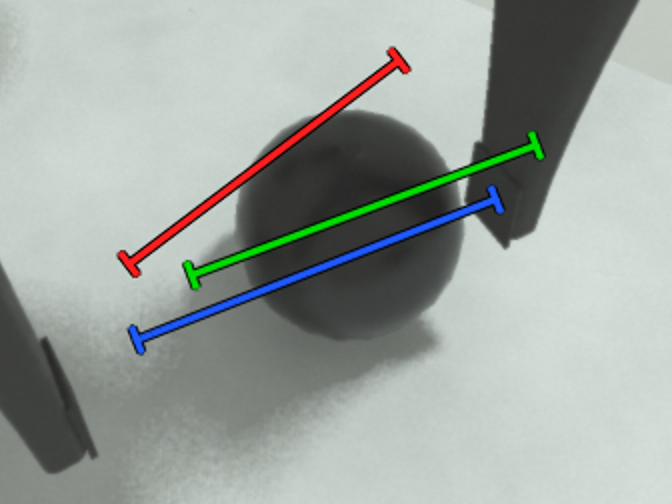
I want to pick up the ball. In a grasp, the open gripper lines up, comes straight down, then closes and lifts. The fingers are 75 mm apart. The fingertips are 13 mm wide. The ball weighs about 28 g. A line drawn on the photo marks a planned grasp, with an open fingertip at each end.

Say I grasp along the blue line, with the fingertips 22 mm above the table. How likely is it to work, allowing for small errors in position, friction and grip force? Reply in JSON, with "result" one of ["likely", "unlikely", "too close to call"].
{"result": "likely"}
